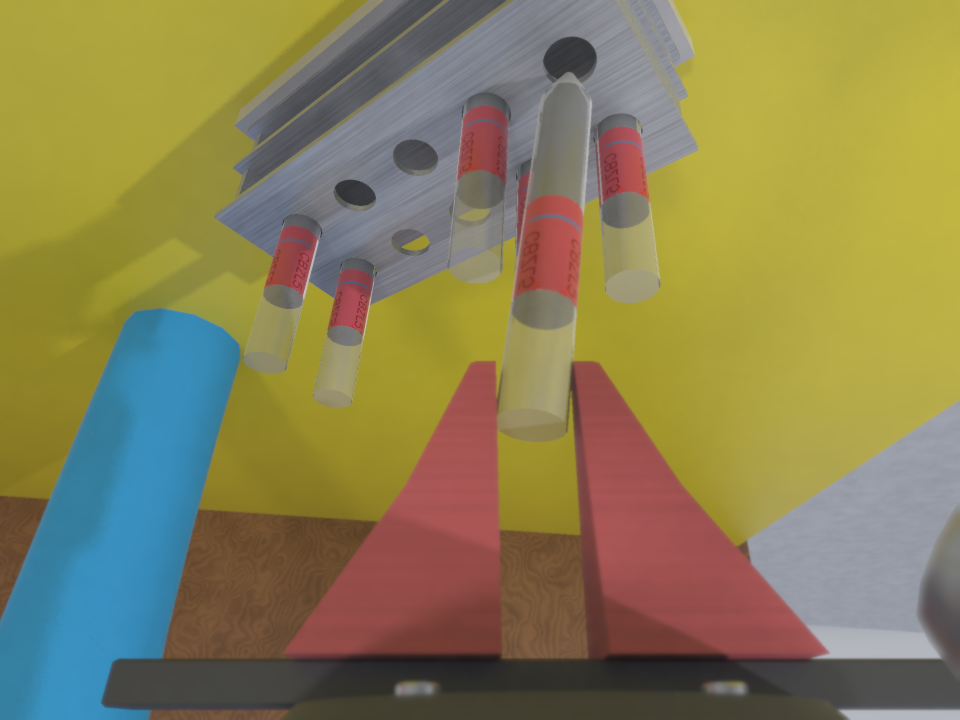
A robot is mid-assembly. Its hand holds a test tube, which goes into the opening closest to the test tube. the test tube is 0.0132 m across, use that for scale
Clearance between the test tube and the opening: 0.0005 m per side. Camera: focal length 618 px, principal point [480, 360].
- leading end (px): [568, 77]
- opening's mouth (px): [569, 62]
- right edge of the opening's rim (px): [597, 59]
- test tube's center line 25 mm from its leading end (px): [562, 139]
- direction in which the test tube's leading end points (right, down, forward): [0.14, -0.84, 0.52]
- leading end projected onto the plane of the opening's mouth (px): [568, 72]
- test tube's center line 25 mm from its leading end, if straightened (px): [571, 139]

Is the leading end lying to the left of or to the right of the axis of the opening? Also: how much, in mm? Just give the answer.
left, 0.4 mm

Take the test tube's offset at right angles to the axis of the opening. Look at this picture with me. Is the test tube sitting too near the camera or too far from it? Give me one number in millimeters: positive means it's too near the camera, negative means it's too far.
-2.9 mm

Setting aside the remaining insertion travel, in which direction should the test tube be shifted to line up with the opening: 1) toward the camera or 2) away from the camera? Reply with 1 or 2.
1

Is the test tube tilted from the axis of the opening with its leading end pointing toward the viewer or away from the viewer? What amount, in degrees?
away, 0.8°

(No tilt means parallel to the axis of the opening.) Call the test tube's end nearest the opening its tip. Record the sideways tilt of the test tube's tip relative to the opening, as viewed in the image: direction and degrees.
Right, 5.0°

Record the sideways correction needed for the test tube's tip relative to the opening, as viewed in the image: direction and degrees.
Left, 5.0°
